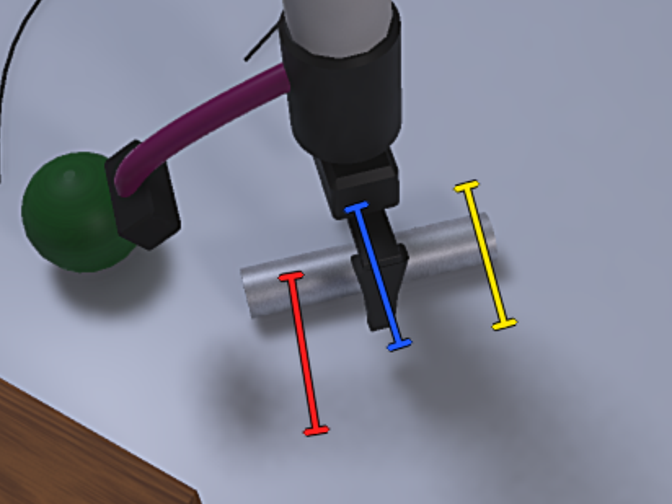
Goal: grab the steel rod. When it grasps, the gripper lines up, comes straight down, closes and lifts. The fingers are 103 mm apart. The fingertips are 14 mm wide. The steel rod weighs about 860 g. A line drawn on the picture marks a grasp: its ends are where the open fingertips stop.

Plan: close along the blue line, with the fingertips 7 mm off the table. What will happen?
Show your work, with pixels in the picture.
Open fingertips: (356, 207) and (399, 344)
Way in: clear.
The fingers overlap it by 23 mm from their tips.
Width at the pads: 30 mm
Once gripped, the pads press on it head-on.
Weight: about 860 g
Center of mass: (369, 264), 4 mm horizontally from the middle of where it's gripped
The pads can hold that.
Answer: It's held firmly, and lifts cleanly.
